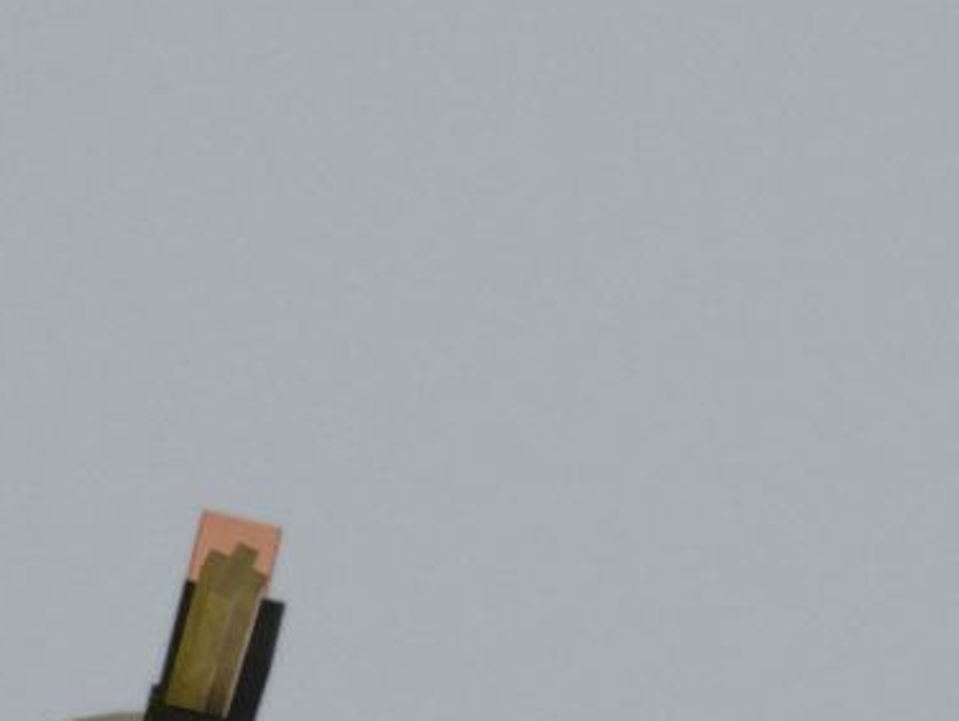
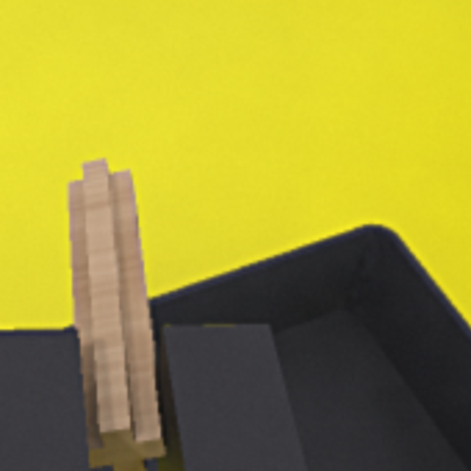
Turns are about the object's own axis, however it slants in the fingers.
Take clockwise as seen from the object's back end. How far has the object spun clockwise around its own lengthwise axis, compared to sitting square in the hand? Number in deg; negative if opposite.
-15

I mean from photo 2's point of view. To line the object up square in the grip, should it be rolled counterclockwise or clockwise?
Clockwise

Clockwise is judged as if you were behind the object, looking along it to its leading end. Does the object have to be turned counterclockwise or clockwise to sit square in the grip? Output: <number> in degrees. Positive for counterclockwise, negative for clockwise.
-15

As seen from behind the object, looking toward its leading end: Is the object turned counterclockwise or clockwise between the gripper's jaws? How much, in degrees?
Counterclockwise, 15 degrees
